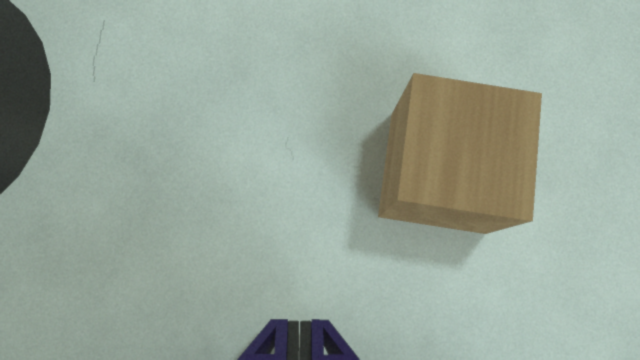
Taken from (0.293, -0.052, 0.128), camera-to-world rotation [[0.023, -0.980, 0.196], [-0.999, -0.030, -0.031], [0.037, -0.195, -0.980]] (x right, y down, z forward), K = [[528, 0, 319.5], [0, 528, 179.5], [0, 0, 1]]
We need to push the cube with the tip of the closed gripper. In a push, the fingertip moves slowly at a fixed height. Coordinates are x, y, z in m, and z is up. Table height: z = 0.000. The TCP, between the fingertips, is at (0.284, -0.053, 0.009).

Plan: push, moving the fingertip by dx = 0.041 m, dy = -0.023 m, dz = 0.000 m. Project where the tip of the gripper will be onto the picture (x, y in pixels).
(405, 145)

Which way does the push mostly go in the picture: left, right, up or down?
up

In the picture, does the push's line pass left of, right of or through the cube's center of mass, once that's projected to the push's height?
Left of it

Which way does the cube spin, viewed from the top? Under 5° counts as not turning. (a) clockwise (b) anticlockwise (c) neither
a

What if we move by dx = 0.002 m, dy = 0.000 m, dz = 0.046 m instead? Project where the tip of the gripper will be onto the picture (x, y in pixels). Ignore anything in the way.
(299, 337)
